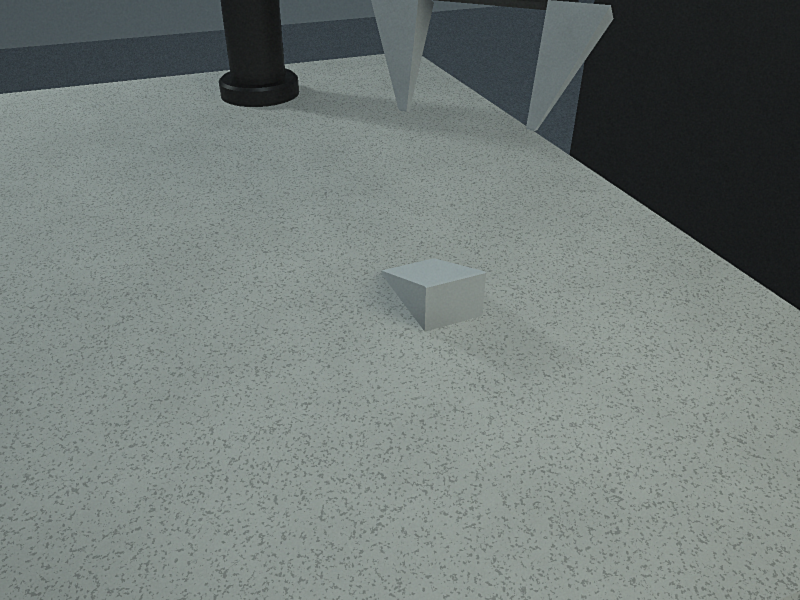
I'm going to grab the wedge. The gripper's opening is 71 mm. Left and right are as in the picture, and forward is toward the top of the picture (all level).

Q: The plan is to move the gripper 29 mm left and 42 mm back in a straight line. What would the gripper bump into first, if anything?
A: Nothing
